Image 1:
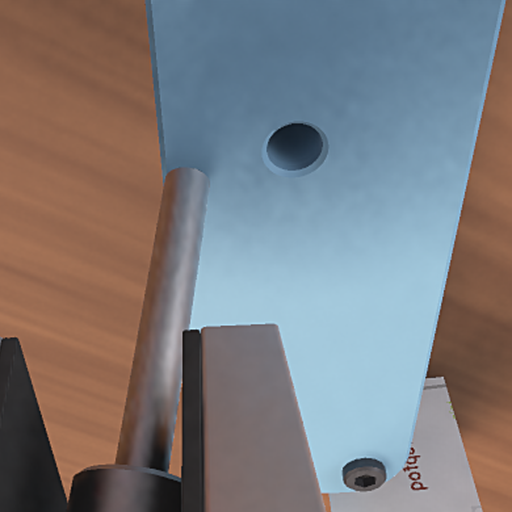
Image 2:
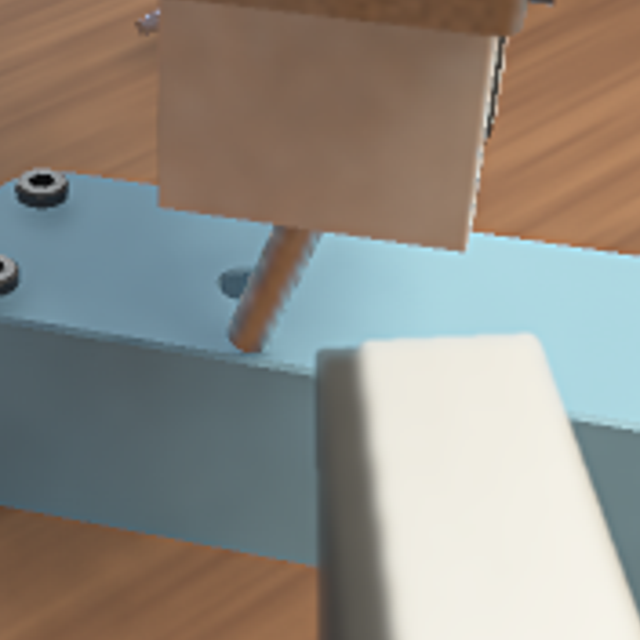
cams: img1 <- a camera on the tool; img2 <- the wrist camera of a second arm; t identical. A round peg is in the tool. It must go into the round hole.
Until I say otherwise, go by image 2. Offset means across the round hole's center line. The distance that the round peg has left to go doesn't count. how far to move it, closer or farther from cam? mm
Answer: farther, 9.7 mm
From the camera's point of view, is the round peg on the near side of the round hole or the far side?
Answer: The near side.
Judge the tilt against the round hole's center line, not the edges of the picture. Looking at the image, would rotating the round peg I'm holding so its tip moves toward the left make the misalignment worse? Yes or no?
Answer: Yes
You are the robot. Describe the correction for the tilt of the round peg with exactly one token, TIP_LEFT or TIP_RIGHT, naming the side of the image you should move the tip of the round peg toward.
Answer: TIP_RIGHT
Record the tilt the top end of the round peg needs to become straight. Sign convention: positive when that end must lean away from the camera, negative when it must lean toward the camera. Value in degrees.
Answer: 11°
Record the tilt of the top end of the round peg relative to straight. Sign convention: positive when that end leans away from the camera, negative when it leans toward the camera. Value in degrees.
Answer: -11°
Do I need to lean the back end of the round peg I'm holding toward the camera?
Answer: No.
